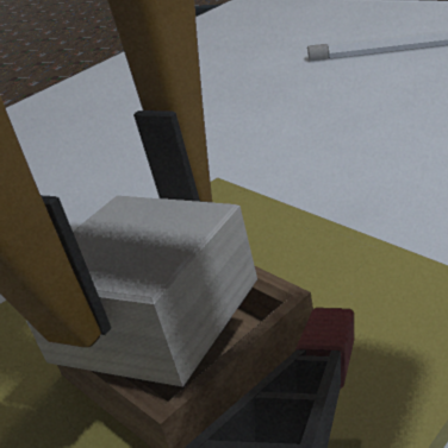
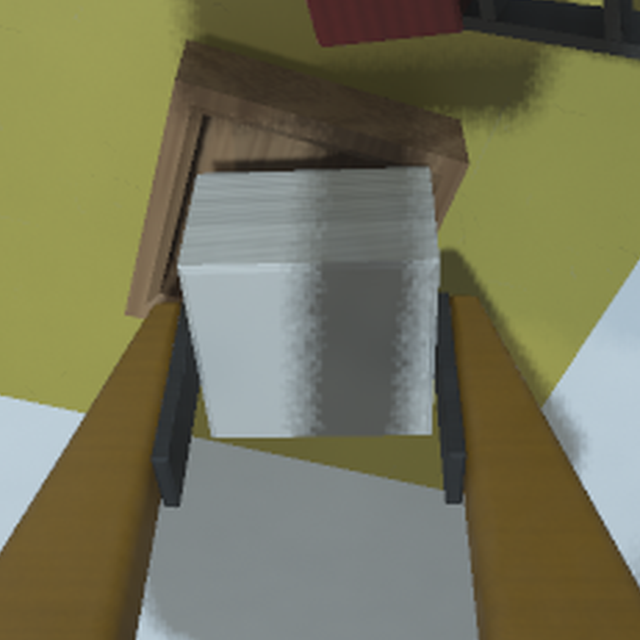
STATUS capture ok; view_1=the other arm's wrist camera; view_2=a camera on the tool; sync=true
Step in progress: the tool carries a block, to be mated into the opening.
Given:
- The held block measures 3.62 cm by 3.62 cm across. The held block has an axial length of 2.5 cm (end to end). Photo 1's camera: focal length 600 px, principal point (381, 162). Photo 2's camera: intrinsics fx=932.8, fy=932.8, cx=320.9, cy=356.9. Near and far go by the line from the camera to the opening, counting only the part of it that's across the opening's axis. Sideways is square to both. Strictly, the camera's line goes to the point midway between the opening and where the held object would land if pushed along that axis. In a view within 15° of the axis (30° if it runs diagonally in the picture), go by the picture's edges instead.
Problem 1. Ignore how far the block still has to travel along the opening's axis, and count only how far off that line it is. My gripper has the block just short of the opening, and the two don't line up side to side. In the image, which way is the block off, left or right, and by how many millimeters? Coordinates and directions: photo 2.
Right, 6 mm
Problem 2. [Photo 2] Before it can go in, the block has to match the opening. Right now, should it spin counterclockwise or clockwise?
clockwise
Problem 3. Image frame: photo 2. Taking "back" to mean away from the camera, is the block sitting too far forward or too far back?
too far back
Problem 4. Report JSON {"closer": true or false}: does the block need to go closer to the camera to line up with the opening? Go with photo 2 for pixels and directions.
{"closer": true}
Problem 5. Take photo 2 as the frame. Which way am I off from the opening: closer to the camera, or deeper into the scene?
Deeper into the scene.
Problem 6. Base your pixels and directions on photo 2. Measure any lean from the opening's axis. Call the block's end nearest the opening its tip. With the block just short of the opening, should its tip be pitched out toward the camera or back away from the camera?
Back away from the camera
